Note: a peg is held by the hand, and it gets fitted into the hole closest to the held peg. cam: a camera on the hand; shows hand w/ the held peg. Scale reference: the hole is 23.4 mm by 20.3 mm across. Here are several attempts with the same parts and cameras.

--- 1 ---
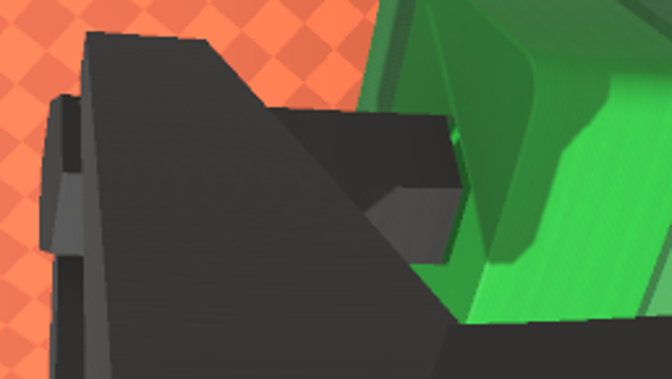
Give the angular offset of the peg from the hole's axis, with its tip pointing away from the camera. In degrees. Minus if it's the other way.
0

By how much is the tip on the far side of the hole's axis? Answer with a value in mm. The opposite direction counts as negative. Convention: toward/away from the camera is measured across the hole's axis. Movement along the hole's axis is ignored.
0.0
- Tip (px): (425, 190)
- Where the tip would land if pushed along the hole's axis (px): (432, 190)

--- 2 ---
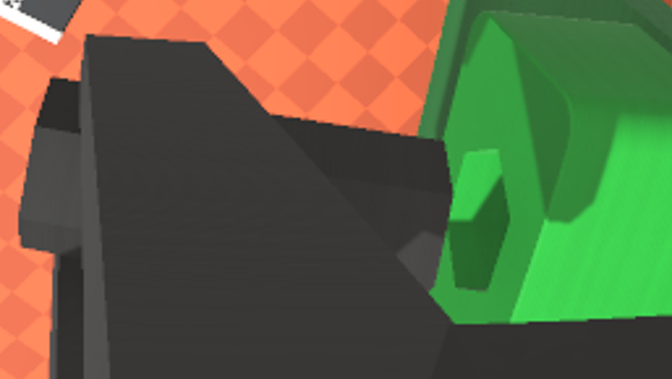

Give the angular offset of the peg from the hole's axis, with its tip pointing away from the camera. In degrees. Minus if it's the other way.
-8

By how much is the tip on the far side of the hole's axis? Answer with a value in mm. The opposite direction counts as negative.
-14.8
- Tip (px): (427, 227)
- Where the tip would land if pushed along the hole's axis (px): (519, 231)
